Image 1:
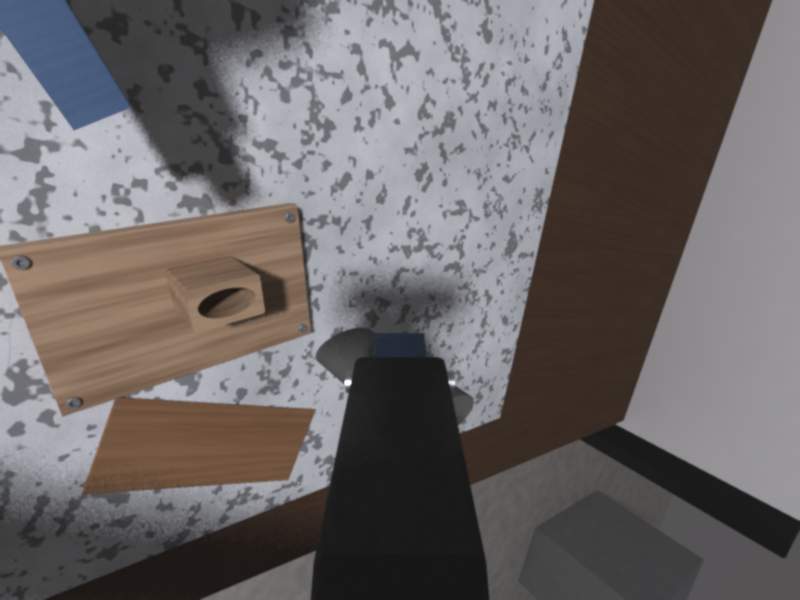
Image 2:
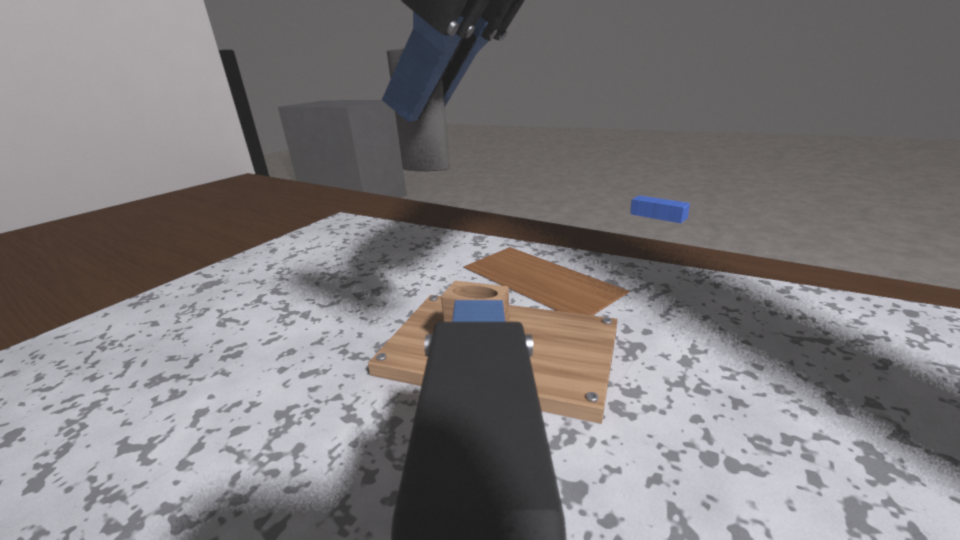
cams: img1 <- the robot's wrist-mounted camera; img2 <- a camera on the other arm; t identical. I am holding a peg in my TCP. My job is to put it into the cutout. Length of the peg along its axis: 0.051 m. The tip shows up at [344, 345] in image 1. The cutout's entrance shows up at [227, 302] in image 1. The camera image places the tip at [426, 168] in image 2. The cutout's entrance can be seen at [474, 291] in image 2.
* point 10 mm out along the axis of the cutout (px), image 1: [235, 310]
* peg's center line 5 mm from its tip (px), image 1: [352, 351]
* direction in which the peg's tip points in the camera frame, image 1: [-0.63, -0.34, 0.70]
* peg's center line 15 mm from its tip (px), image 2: [422, 135]
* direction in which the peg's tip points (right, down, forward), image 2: [0.07, 0.91, 0.41]
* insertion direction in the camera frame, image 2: [0.07, 0.89, 0.44]
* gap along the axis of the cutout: 6.33 cm
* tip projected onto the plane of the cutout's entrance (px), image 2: [440, 287]
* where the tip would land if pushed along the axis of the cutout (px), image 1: [271, 292]

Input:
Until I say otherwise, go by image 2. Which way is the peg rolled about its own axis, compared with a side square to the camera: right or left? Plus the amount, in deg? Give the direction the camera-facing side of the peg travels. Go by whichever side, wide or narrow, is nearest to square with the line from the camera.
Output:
28° left

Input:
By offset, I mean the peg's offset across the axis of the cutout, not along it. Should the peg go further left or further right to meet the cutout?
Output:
right

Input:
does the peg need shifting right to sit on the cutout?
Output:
yes

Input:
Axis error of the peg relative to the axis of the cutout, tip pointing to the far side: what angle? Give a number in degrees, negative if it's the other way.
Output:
-2

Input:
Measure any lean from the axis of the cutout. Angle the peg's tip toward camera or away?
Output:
away

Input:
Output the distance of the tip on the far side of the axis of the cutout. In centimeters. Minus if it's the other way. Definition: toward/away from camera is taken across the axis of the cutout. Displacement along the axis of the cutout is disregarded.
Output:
0.93
